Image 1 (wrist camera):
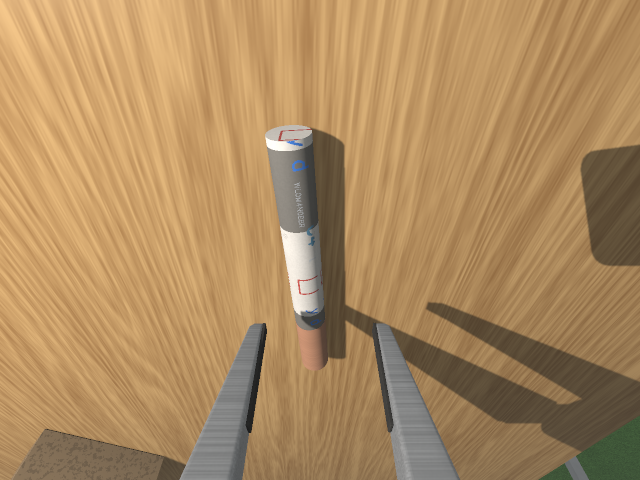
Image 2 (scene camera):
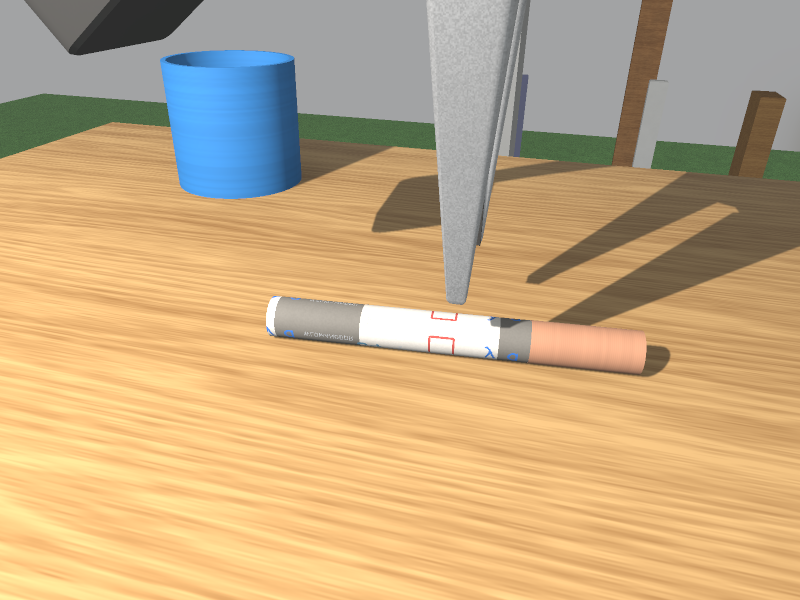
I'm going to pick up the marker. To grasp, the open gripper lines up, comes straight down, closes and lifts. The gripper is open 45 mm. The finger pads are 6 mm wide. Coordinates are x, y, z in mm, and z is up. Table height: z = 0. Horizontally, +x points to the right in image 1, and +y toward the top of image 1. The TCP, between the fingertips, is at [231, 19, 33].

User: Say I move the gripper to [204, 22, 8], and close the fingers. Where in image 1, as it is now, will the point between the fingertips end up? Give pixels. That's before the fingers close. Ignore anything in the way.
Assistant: [263, 279]

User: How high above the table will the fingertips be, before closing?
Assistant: 8 mm

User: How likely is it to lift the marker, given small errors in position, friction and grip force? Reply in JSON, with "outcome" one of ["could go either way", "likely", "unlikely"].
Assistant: {"outcome": "unlikely"}
